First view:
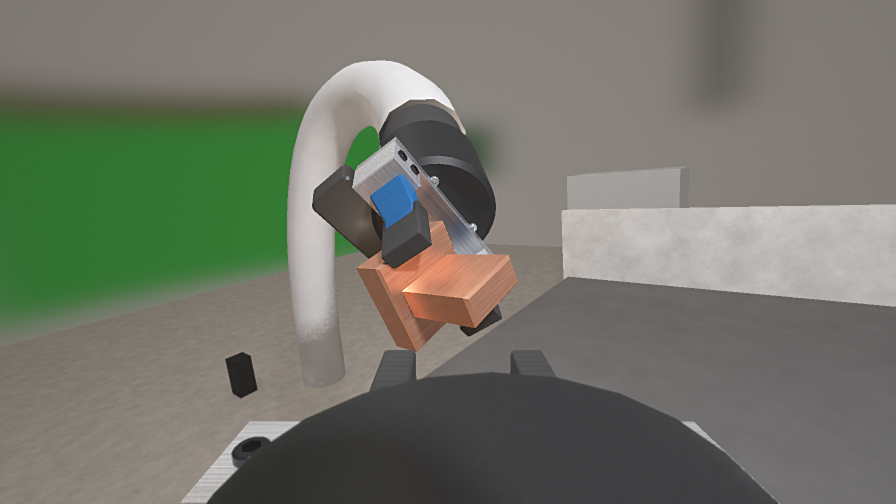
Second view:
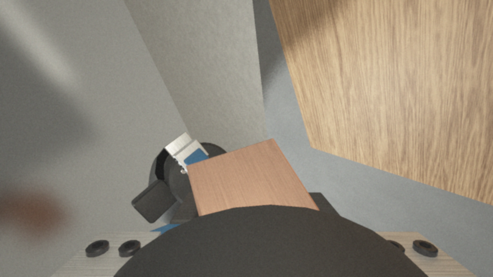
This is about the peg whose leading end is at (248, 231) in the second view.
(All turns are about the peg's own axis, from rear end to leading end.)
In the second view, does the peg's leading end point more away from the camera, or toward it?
Away
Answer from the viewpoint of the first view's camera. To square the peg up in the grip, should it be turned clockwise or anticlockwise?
Anticlockwise
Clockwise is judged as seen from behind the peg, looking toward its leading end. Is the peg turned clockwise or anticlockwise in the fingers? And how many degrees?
Anticlockwise, 22 deg
